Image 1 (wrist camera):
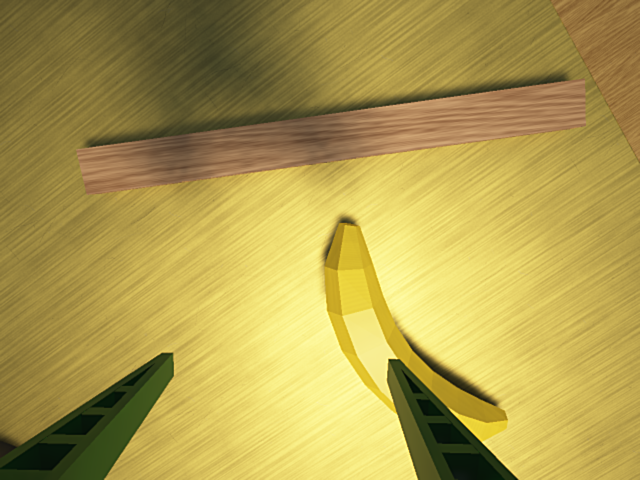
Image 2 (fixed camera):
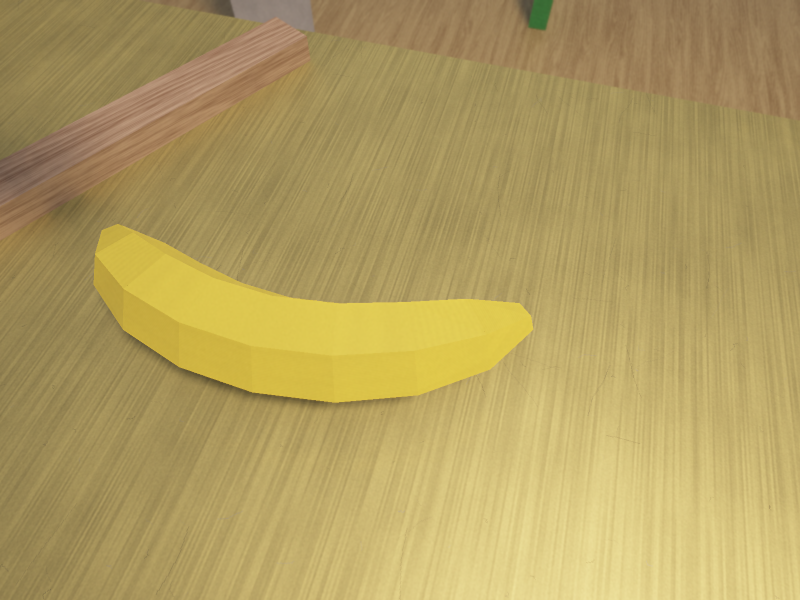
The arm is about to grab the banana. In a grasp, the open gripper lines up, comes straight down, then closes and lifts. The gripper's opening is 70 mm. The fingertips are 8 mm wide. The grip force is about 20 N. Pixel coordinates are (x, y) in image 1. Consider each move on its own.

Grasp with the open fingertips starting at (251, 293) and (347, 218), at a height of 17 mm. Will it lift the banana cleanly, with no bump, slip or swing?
No

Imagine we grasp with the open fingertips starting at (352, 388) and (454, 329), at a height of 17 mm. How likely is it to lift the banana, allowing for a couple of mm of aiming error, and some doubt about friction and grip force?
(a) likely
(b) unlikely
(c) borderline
c

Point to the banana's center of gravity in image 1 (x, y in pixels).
(398, 358)

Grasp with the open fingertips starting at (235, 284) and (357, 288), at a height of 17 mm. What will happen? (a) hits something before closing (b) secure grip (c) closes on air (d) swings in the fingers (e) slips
a

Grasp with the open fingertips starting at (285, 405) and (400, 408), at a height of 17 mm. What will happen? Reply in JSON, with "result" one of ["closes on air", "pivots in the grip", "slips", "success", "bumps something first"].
{"result": "bumps something first"}
